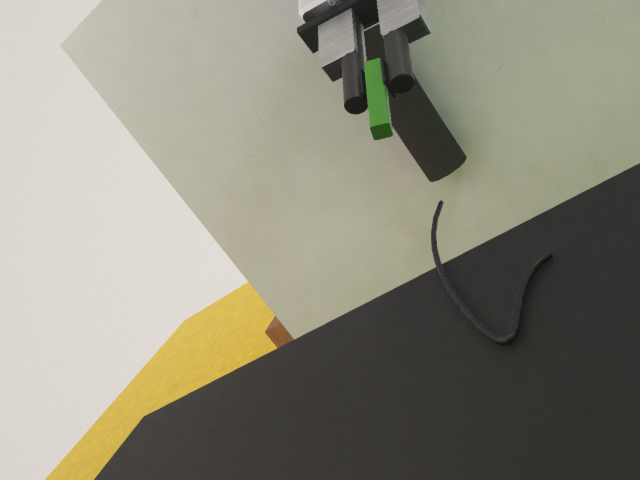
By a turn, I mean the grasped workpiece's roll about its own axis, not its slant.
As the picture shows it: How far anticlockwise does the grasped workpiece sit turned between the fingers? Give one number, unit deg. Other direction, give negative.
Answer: -14
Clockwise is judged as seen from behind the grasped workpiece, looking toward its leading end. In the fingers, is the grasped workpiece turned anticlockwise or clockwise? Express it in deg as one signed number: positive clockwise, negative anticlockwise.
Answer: -14
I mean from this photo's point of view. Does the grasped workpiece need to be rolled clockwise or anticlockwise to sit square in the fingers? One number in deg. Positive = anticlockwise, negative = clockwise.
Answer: 14
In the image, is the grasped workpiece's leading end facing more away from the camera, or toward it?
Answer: Toward
